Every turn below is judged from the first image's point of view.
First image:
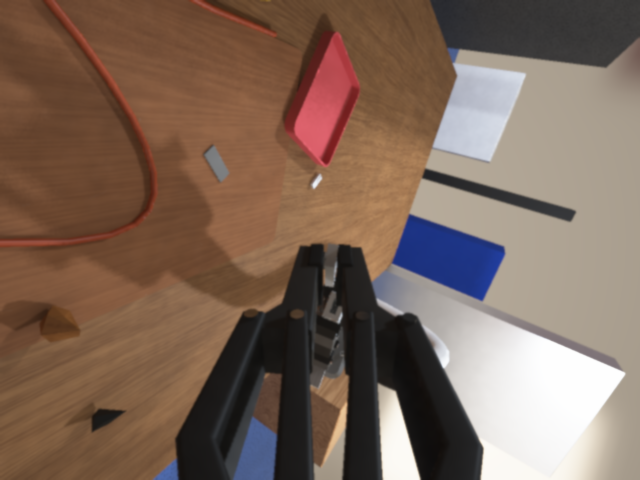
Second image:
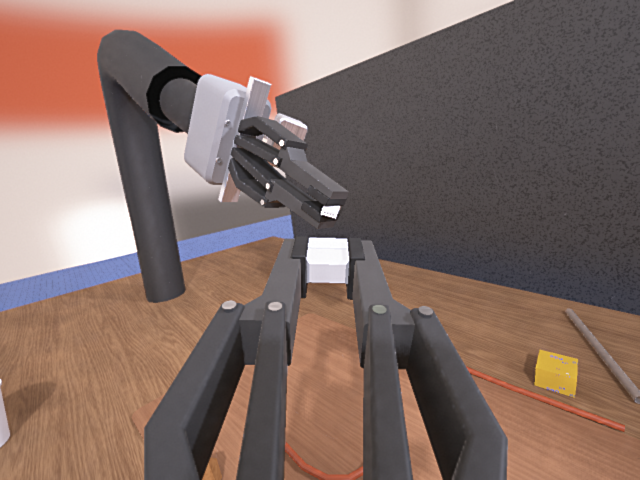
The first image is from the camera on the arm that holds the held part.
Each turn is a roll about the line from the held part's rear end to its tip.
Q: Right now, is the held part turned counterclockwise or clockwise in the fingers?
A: Clockwise
